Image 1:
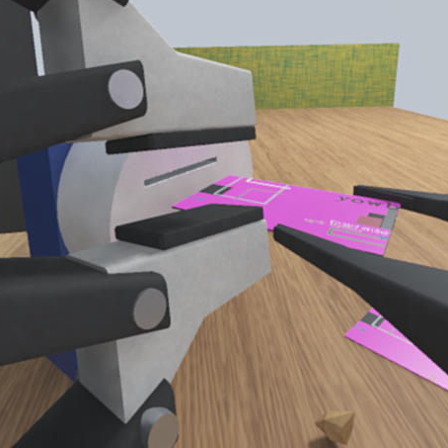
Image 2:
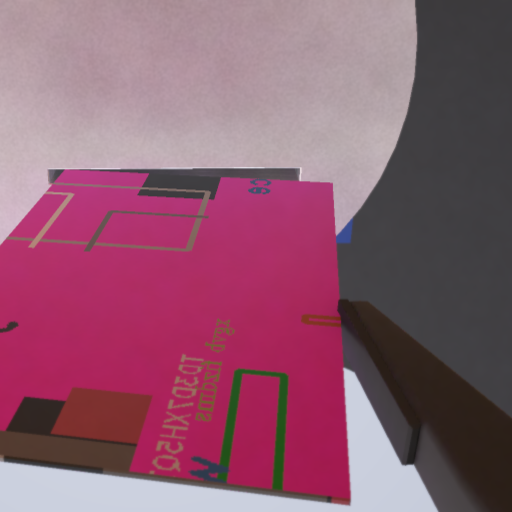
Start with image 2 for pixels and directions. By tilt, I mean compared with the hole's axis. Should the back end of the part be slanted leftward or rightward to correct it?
It should be slanted rightward.
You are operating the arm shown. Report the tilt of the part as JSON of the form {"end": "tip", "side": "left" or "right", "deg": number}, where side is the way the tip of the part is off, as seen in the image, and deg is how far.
{"end": "tip", "side": "right", "deg": 8}
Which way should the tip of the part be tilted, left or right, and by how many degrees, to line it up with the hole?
Left, 8 degrees
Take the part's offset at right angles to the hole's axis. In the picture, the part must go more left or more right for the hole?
More left
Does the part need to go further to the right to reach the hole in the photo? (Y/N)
N
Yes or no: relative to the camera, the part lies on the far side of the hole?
No
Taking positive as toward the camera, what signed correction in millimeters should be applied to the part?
-6.1 mm
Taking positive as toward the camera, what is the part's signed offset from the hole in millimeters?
+6.1 mm
